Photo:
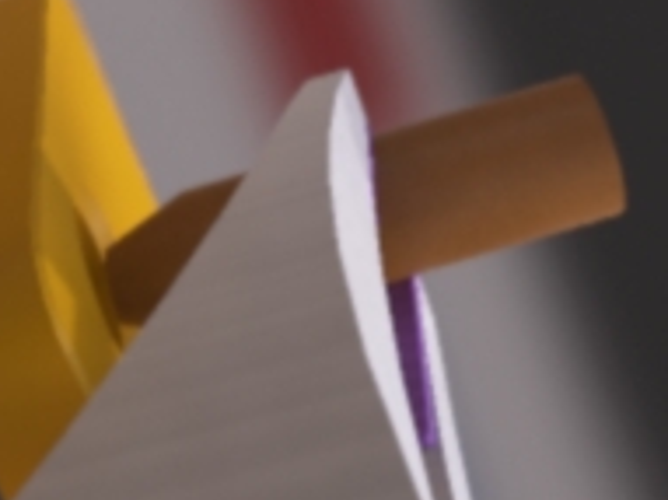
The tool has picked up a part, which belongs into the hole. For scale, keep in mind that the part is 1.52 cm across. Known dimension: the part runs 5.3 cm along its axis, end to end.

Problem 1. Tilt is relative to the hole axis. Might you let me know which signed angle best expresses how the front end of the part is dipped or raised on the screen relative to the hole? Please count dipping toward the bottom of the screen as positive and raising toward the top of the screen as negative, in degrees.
-3°
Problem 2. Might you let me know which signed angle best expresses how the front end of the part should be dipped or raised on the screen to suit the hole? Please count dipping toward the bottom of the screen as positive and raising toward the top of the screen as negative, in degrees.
+3°
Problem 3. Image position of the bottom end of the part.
(116, 287)
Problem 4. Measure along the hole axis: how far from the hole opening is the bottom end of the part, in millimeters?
1.4 mm
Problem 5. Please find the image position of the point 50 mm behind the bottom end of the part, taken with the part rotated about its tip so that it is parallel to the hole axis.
(566, 123)
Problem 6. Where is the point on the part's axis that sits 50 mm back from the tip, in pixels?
(574, 150)
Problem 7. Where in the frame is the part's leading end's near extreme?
(109, 289)
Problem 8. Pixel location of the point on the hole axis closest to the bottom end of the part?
(121, 269)
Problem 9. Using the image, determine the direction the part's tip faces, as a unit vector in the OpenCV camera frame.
[-0.96, 0.27, -0.07]
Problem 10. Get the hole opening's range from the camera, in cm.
14.7 cm
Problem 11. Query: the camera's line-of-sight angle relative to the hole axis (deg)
79°
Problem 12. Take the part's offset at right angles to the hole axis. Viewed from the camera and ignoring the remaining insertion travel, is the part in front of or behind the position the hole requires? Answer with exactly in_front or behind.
in_front
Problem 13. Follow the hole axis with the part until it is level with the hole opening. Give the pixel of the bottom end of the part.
(103, 291)
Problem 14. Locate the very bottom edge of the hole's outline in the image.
(134, 352)
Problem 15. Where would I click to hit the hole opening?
(108, 273)
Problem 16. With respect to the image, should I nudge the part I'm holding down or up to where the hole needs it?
up
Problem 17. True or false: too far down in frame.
True
